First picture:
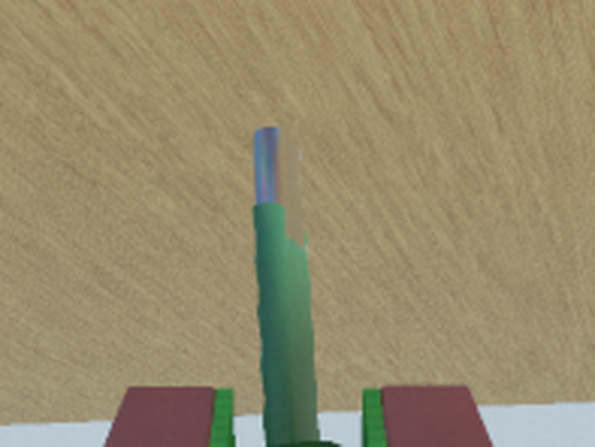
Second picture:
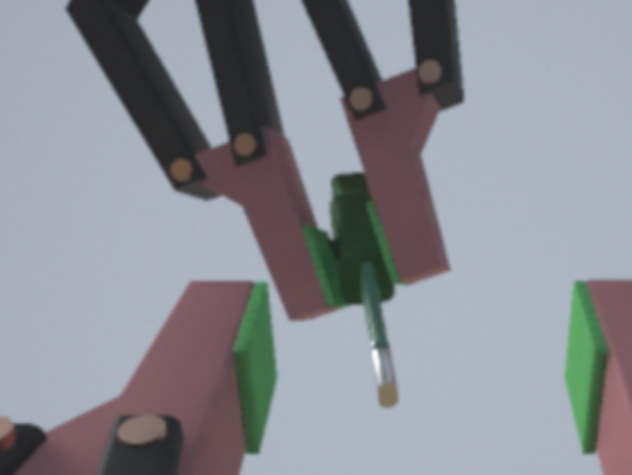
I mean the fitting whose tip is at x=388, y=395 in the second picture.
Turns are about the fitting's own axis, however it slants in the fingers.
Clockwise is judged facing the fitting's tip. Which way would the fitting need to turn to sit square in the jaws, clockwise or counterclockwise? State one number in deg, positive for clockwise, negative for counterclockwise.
-20

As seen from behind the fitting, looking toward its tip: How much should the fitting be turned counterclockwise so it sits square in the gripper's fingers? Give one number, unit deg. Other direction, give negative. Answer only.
-20

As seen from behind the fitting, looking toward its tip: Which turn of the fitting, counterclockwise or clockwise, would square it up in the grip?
Clockwise

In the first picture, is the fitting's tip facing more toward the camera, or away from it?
Away
